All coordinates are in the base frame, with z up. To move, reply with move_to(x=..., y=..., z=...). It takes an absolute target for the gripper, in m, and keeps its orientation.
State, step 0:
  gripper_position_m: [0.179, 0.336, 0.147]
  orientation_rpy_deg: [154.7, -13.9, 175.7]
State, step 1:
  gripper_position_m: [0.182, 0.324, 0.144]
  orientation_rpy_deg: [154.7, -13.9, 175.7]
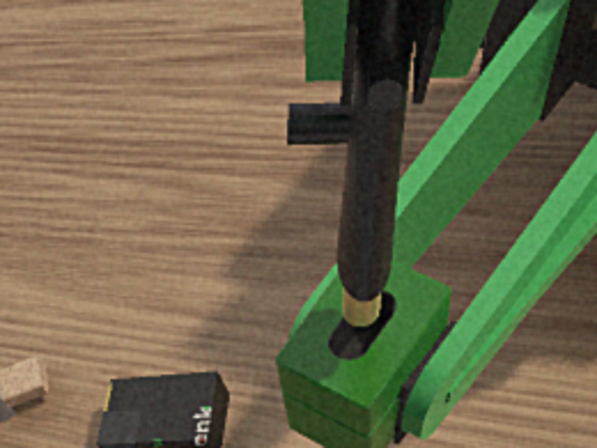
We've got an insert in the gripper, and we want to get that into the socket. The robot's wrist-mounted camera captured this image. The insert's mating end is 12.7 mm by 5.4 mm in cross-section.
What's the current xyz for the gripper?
[0.182, 0.324, 0.144]
